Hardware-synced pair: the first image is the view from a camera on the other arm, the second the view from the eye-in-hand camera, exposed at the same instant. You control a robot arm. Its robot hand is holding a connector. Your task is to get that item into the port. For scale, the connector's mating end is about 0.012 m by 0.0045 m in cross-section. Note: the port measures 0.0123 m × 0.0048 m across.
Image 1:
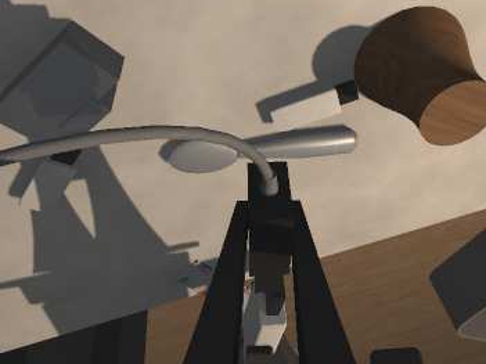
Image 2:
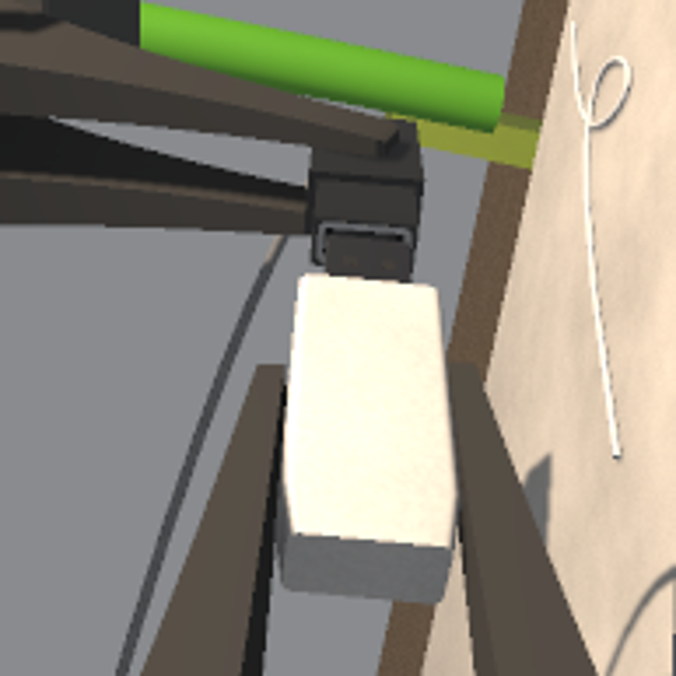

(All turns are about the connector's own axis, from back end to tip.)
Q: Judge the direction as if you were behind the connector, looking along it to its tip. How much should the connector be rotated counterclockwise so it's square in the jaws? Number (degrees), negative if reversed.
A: 7
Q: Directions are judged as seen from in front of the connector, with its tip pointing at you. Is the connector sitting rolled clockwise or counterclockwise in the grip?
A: counterclockwise
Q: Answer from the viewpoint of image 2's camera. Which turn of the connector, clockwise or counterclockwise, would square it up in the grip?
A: counterclockwise
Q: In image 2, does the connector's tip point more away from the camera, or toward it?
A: away
